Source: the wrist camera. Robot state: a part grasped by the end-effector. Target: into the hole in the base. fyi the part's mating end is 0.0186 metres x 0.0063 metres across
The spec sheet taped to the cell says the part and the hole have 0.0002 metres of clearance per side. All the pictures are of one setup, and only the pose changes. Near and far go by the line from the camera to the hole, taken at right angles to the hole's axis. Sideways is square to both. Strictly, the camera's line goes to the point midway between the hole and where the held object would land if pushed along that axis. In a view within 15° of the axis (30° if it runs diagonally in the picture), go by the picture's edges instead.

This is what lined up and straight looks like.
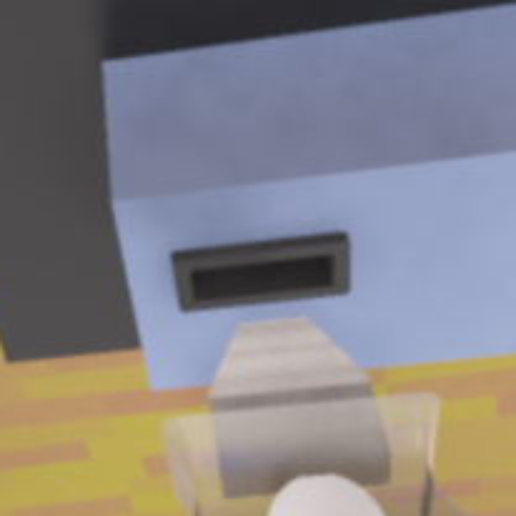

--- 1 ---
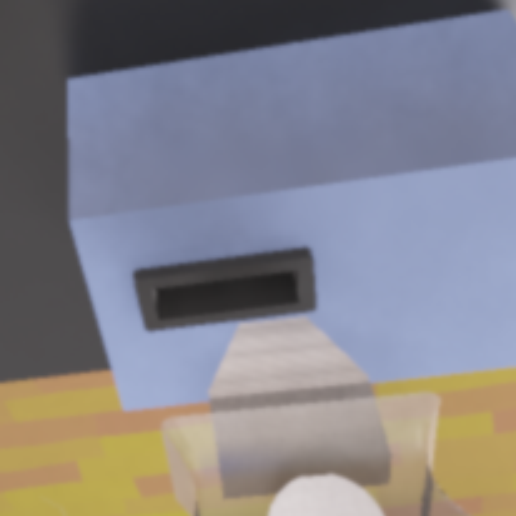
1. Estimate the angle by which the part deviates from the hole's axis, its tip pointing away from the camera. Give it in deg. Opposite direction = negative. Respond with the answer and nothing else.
-1.0
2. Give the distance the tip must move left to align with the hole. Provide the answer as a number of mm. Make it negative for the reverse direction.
5.1
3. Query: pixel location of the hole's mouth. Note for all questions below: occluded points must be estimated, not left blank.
x=226, y=296
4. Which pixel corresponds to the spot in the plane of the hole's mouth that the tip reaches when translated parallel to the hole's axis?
x=265, y=293

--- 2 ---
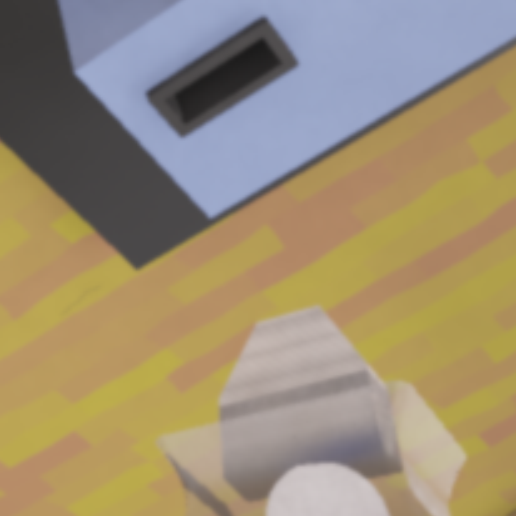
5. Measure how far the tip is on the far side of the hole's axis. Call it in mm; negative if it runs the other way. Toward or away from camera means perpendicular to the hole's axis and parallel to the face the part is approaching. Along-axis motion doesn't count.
3.9
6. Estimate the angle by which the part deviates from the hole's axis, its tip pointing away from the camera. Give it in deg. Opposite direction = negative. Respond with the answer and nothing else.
-3.1
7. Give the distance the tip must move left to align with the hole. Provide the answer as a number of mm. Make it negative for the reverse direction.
-4.2
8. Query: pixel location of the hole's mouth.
x=223, y=82
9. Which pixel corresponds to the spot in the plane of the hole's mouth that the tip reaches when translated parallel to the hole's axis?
x=206, y=108
